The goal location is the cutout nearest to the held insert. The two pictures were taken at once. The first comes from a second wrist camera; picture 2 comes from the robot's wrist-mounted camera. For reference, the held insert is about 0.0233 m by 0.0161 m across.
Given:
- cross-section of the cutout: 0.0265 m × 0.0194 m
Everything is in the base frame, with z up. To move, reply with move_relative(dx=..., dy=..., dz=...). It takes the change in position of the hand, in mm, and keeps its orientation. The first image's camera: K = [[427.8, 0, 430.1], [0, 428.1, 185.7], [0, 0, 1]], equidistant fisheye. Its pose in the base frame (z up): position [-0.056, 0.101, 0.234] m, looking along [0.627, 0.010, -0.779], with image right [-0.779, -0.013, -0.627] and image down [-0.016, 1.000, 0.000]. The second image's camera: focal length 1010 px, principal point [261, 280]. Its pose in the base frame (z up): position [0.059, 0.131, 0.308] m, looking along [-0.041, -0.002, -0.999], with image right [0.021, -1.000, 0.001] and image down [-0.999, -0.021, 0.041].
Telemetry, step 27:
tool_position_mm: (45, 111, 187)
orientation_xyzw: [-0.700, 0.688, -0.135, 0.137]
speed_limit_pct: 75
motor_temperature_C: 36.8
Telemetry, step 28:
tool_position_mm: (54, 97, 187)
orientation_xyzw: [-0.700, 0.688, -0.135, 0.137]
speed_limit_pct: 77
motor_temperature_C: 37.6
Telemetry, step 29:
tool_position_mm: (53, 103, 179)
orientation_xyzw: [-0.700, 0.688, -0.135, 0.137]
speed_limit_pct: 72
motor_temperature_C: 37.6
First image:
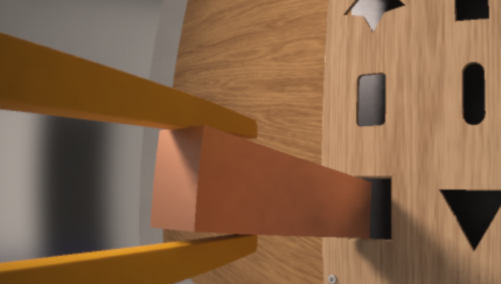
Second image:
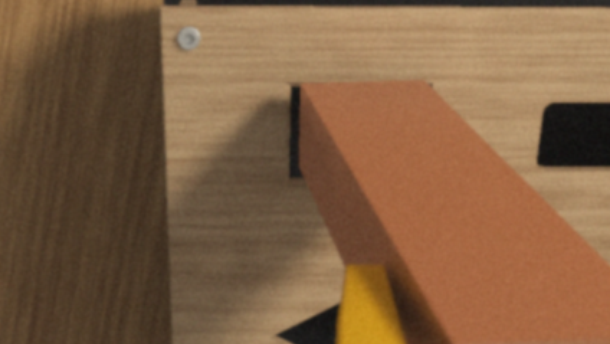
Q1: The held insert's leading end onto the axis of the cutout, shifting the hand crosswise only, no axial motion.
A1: move_relative(dx=-4, dy=0, dz=-2)
